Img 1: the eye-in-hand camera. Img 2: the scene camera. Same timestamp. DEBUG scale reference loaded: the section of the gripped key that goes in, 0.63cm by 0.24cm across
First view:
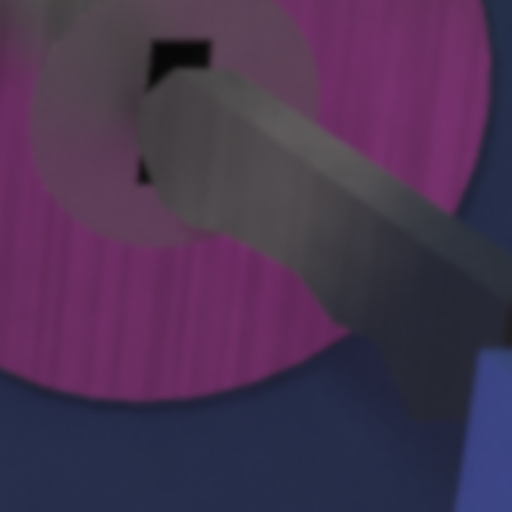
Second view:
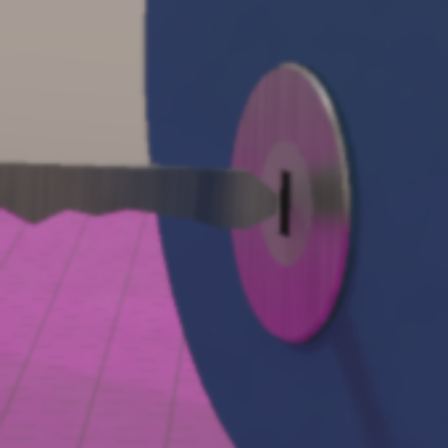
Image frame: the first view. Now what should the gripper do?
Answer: Swing the gripped key's rear end 2 deg down in the image, pivoting on its leading end. Move the gripped key 0.7 mm right. Then guide it straight in.
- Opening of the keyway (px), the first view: [174, 112]
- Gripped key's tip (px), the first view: [166, 121]
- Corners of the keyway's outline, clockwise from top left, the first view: [150, 39], [212, 38], [197, 183], [136, 184]
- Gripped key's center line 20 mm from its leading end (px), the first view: [398, 296]
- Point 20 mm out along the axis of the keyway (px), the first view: [400, 303]
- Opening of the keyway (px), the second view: [285, 203]
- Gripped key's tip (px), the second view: [272, 203]
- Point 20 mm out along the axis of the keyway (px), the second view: [87, 204]
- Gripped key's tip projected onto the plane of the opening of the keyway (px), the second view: [282, 203]
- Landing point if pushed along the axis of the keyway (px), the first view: [157, 113]

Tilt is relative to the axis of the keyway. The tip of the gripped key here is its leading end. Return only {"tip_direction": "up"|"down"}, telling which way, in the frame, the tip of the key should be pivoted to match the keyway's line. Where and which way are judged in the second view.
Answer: {"tip_direction": "up"}

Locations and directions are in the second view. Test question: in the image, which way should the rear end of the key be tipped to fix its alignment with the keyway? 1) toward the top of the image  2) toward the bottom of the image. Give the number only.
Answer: 2
